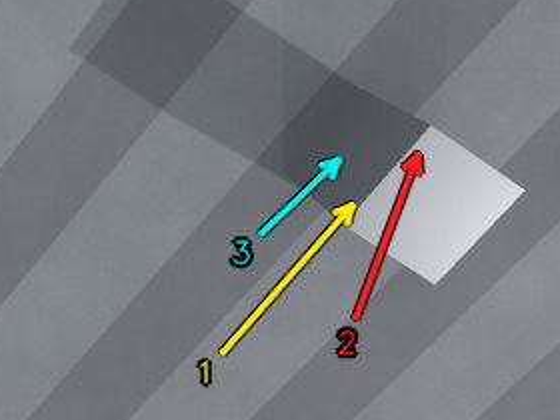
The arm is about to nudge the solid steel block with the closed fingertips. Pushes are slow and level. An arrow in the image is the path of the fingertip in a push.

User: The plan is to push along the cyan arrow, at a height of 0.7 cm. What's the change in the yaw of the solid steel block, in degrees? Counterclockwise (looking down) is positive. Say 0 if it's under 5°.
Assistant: -40
